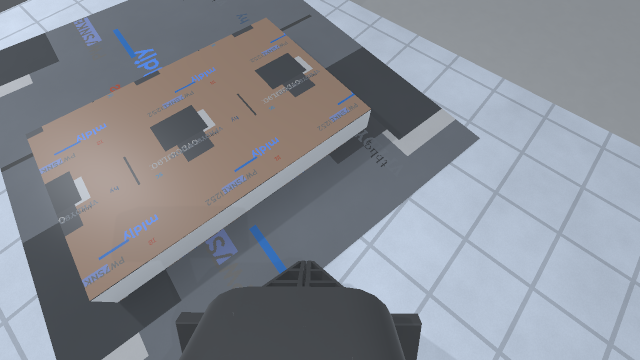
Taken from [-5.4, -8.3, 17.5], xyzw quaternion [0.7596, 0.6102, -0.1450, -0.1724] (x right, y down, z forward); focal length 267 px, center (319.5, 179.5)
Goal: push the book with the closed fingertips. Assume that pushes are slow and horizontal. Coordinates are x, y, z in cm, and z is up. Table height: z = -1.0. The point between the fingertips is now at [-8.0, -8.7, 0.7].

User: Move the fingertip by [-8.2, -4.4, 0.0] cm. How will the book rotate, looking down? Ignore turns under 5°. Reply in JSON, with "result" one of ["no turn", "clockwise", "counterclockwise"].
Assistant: {"result": "no turn"}

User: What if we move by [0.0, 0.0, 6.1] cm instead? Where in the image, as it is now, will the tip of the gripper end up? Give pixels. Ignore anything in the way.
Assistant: [298, 242]

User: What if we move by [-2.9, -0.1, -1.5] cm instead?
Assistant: [298, 226]

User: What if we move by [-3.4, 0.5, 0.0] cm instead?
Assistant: [304, 211]

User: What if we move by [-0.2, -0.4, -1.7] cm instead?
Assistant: [301, 267]
